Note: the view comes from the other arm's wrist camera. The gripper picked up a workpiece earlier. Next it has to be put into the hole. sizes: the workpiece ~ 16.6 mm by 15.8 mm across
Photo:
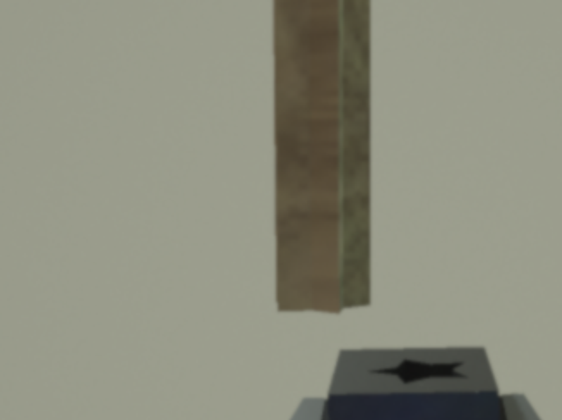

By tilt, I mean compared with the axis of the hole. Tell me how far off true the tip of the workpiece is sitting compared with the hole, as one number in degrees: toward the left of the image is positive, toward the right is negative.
2°
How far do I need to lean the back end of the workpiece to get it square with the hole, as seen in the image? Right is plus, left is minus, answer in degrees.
-2°
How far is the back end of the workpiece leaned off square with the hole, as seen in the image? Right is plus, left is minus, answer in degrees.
2°
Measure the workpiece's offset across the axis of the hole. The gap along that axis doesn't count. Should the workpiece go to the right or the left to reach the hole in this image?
The right
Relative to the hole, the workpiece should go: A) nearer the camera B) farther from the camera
B
